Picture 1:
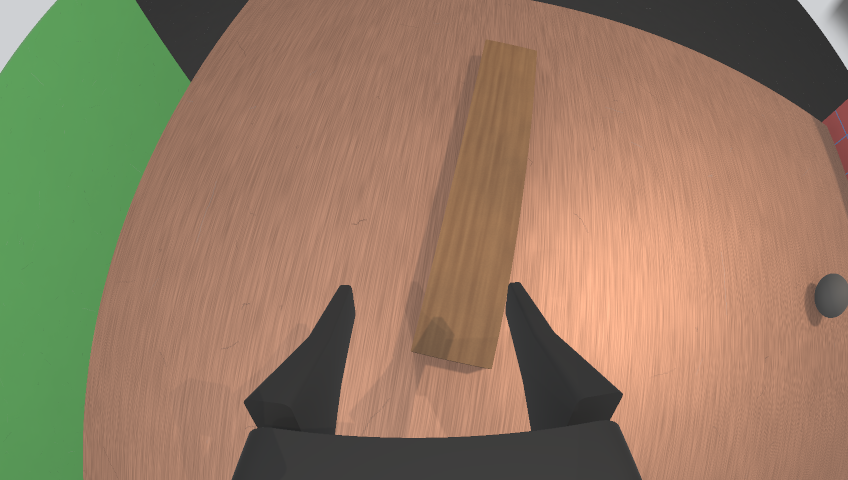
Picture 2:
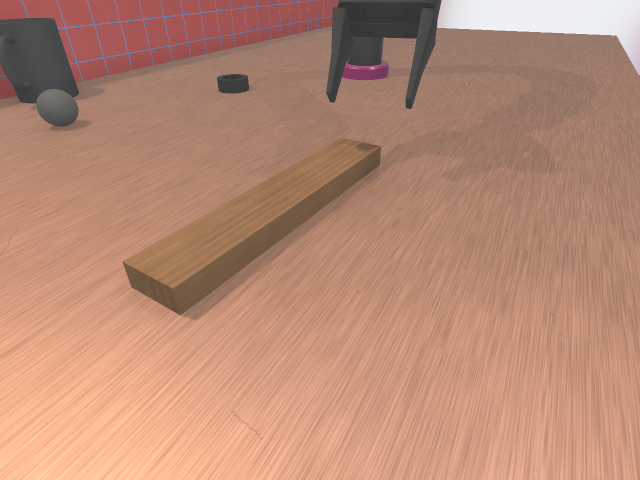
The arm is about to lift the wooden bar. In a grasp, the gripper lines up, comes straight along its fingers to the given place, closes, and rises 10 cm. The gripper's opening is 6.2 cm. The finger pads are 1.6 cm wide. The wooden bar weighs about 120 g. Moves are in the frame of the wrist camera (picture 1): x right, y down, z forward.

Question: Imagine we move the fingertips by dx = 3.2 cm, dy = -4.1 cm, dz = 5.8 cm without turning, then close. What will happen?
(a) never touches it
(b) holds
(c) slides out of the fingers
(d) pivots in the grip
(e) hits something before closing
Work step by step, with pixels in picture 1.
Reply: Open fingertips: (431, 211) and (537, 210)
Their height above the table: 2.1 cm
Way in: clear.
The fingers overlap it by 0.4 cm from their tips.
Width at the pads: 4.4 cm
Once gripped, the pads press on it about 20° from head-on.
Weight: about 120 g
Center of mass: (490, 169)
The pads can hold that.
Answer: b

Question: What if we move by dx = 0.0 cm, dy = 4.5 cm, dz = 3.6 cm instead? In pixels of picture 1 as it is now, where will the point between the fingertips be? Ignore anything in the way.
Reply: (428, 371)

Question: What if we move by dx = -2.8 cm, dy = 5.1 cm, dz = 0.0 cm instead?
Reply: (365, 413)

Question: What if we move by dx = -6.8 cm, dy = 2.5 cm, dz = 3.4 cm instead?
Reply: (299, 332)

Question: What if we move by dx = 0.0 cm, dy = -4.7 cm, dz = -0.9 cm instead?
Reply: (430, 178)
